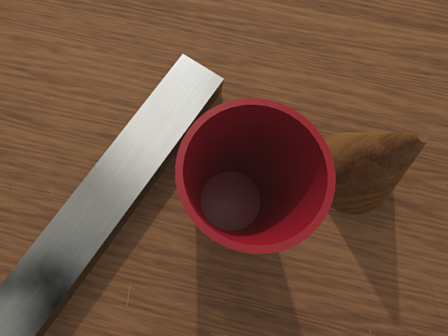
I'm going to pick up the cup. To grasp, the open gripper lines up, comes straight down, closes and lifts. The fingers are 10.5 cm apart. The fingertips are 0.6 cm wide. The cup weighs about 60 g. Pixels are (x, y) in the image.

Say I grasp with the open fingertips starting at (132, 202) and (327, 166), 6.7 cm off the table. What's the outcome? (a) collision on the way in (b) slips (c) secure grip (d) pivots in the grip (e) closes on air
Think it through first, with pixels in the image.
Way in: clear.
The fingers overlap it by 2.5 cm from their tips.
Width at the pads: 6.9 cm
Once gripped, the pads press on it head-on.
Weight: about 60 g
Center of mass: (238, 190), 0.1 cm horizontally from the middle of where it's gripped
The pads can hold that.
Answer: c
